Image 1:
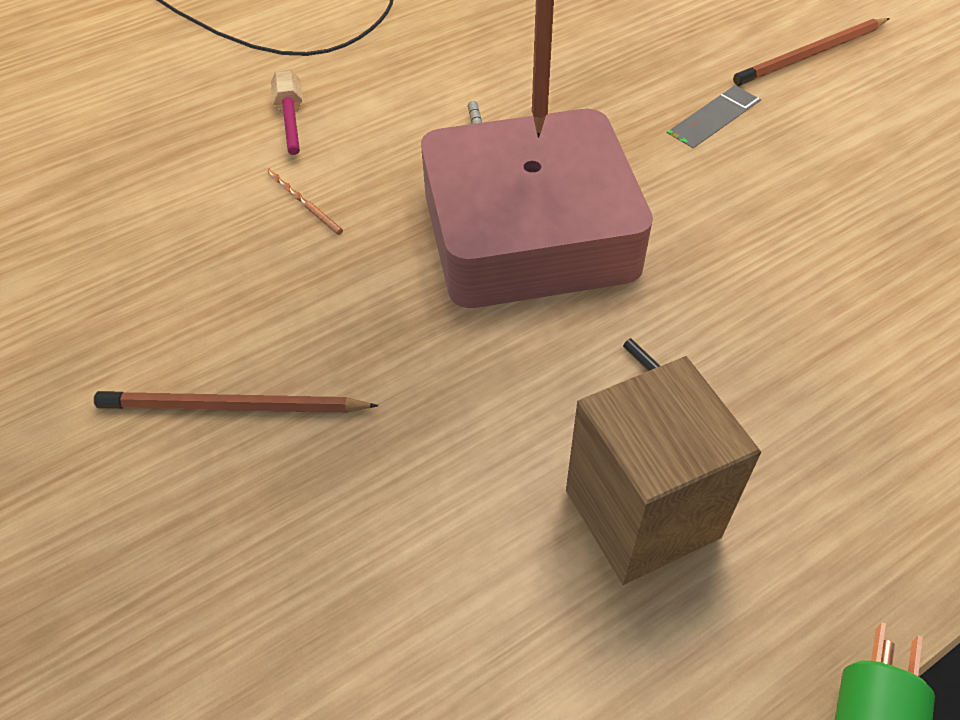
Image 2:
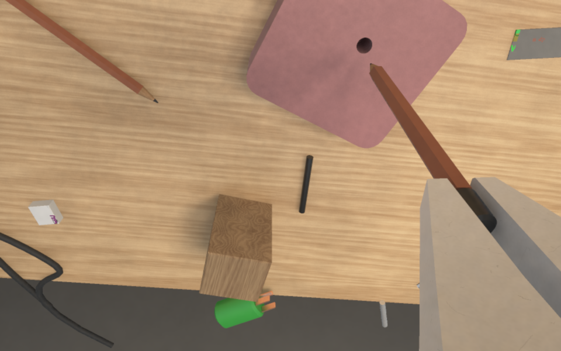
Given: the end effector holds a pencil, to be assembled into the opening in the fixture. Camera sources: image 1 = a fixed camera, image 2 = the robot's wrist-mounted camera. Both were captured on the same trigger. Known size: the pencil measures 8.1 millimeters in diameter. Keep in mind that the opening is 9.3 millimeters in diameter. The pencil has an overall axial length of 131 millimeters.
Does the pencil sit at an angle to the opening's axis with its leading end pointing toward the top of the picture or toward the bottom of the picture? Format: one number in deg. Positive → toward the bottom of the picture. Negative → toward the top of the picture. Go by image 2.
0
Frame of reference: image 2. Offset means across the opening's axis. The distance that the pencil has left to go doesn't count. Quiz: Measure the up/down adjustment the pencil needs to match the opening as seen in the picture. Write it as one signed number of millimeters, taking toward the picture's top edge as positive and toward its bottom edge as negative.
+3.9 mm
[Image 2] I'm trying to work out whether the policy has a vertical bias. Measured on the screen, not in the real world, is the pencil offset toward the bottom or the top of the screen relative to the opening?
Bottom
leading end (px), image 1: (538, 137)
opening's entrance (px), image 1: (532, 166)
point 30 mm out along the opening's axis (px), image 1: (534, 118)
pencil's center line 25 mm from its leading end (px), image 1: (540, 94)
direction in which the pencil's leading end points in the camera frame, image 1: [0.02, 0.60, 0.80]
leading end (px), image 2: (370, 63)
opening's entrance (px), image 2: (364, 45)
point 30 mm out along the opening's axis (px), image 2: (376, 61)
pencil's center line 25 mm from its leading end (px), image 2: (381, 80)
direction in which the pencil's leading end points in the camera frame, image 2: [-0.02, -0.57, 0.82]
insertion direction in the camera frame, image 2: [-0.02, -0.57, 0.82]
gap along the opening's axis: 21.3 mm
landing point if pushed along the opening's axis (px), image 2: (362, 52)
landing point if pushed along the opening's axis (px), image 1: (536, 170)
